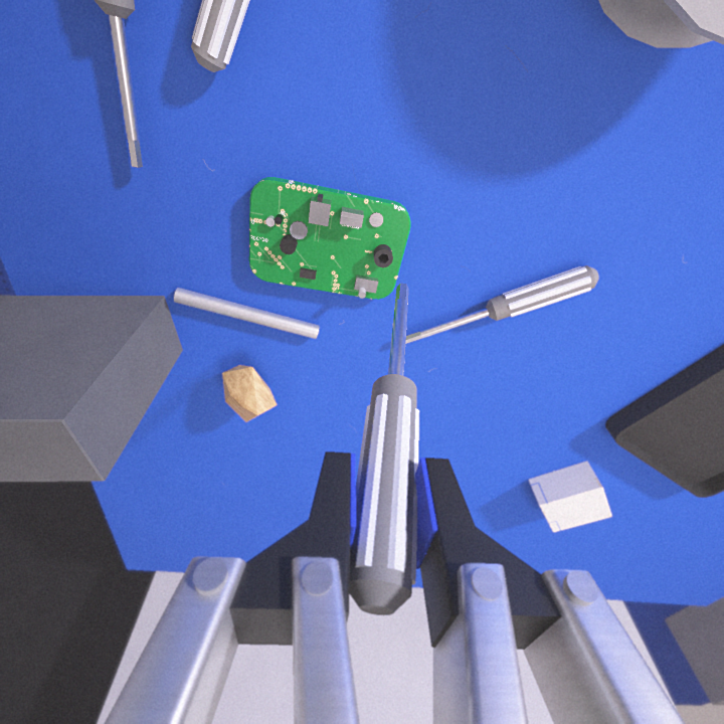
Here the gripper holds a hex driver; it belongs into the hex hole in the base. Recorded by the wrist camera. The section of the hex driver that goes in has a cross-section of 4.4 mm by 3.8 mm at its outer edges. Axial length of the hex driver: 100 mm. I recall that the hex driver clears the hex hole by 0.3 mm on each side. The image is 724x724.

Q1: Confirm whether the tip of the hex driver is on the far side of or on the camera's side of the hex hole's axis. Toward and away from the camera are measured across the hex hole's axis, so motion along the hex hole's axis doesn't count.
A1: Camera's side

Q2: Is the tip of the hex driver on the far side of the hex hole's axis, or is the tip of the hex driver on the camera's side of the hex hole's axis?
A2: Camera's side

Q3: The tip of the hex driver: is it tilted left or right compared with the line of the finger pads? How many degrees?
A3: Right, 7.1 degrees

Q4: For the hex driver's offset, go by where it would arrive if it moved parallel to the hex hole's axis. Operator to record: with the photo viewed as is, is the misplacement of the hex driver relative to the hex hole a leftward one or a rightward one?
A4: Rightward

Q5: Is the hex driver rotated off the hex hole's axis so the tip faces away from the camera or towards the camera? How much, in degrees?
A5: Towards, 4.2 degrees

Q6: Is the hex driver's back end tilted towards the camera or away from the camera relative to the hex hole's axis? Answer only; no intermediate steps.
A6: Away
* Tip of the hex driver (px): [402, 287]
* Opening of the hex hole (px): [383, 258]
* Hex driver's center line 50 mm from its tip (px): [394, 391]
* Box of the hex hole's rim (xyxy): [378, 253, 388, 263]
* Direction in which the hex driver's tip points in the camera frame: [0.12, -0.69, 0.71]
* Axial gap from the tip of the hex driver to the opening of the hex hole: 42 mm
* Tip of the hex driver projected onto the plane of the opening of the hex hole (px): [393, 243]
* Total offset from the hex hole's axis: 8 mm
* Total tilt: 9.9 degrees
